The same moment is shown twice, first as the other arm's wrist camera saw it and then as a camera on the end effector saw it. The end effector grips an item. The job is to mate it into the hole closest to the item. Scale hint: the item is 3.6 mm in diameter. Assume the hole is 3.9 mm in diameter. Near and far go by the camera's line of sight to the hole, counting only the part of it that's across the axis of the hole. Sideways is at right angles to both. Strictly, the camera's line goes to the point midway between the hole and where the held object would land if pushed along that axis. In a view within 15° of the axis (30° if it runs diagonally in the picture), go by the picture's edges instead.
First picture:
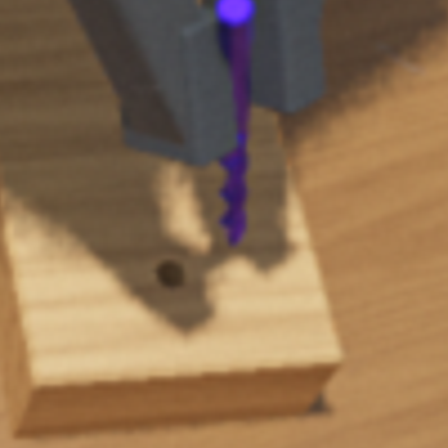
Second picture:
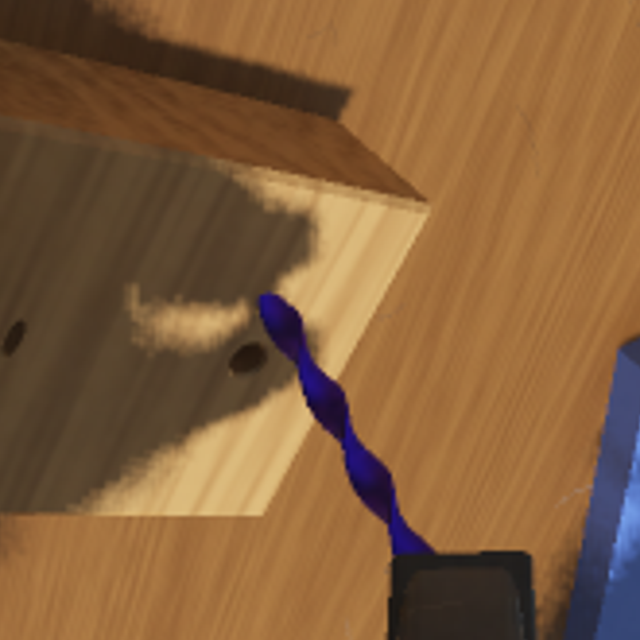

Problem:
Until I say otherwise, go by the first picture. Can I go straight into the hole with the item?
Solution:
No. Tilt the item's tail end 10.6° right and 11.8° farther from the camera, pivoting on its leading end. Shift the item 4.6 mm left and 8.0 mm closer to the camera. Then slide it straight in.
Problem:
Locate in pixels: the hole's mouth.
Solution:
(171, 271)
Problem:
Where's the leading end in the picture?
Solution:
(232, 233)
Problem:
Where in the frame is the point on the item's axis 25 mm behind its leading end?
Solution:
(233, 151)
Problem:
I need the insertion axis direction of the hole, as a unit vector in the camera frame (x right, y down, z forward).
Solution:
[-0.06, 0.50, 0.87]
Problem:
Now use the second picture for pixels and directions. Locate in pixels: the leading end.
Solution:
(270, 299)
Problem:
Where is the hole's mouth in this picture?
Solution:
(248, 360)
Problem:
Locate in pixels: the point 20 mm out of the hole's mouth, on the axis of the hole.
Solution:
(360, 485)
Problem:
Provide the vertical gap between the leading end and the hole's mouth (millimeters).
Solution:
2.4
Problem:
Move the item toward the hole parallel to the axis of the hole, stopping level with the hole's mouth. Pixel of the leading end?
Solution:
(257, 285)
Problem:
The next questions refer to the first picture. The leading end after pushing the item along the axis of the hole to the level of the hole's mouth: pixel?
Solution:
(227, 242)
